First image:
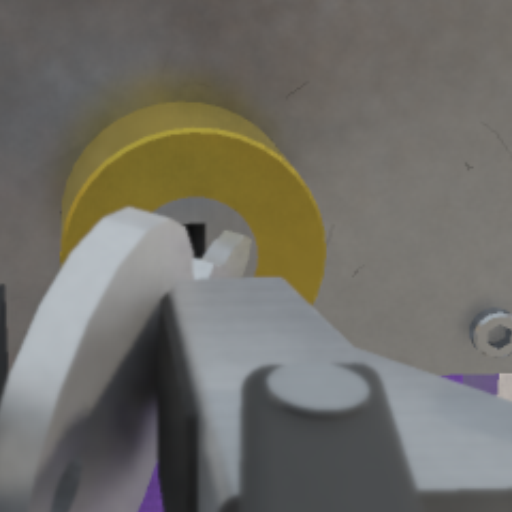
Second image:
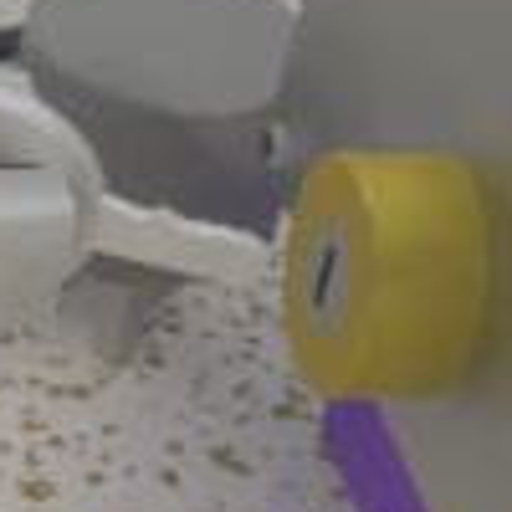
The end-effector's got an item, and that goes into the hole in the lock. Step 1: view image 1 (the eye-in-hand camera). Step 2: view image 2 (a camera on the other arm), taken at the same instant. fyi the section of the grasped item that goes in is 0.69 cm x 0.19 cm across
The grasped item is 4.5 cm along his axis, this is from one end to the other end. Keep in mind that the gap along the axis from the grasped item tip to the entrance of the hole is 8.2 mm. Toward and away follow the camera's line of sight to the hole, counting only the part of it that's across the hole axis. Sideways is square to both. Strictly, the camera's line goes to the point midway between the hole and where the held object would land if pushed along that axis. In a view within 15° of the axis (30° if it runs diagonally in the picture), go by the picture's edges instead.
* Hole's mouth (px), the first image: (193, 258)
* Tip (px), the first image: (240, 247)
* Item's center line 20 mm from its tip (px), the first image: (164, 337)
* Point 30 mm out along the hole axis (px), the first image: (245, 411)
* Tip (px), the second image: (270, 263)
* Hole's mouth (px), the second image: (324, 277)
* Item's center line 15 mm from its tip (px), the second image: (135, 229)
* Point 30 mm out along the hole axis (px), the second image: (61, 277)
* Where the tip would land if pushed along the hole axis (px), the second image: (343, 263)
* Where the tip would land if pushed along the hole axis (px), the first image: (226, 218)

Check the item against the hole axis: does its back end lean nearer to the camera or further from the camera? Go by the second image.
Further

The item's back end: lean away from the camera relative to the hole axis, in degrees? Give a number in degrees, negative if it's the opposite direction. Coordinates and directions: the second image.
22

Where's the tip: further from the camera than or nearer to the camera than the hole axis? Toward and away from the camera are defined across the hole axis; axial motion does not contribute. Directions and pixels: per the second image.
Nearer

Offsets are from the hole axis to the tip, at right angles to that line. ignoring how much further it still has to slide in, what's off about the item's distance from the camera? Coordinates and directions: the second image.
it's too close

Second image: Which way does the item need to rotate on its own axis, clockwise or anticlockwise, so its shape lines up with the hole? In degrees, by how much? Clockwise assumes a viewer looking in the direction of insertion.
9° anticlockwise

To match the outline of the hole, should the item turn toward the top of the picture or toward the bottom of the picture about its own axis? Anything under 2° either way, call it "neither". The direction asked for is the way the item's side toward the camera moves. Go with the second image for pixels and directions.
Up

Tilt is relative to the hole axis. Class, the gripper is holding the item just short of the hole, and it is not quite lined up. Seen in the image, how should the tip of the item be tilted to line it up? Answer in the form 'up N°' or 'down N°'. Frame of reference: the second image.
up 14°

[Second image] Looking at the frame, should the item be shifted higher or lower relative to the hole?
Lower

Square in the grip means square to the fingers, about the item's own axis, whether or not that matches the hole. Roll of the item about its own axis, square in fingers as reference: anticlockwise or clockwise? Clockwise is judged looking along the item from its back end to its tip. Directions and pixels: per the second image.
Clockwise

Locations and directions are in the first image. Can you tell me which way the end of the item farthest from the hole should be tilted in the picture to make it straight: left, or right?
Right

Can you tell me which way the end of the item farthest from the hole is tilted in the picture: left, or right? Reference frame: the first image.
Left
